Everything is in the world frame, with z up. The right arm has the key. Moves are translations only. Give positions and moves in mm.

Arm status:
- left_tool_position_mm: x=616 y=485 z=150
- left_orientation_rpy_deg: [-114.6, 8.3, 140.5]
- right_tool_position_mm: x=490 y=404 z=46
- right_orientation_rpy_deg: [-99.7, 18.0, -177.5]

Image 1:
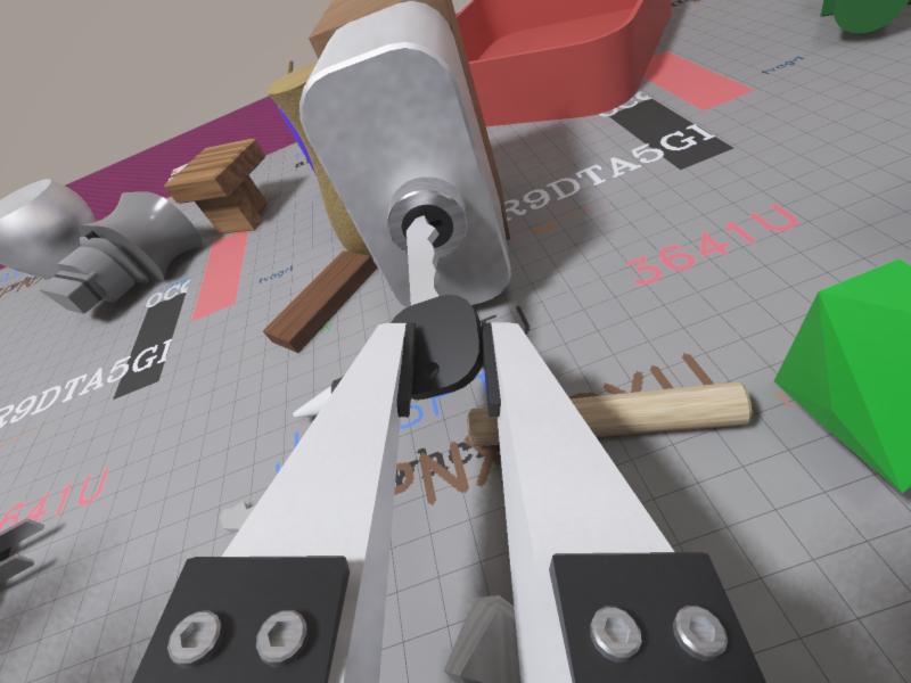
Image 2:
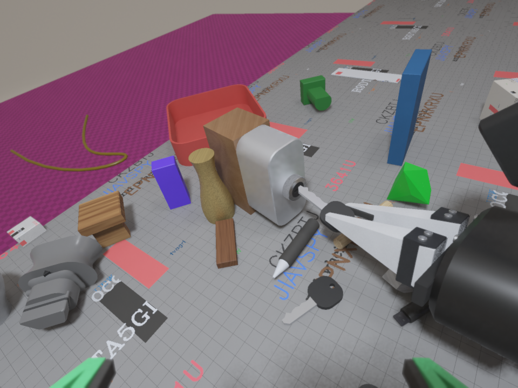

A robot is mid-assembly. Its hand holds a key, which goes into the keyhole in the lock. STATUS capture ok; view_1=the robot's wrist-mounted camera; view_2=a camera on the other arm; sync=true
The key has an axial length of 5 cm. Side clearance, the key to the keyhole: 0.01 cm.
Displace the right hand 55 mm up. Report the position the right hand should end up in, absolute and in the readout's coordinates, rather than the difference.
x=490 y=404 z=101
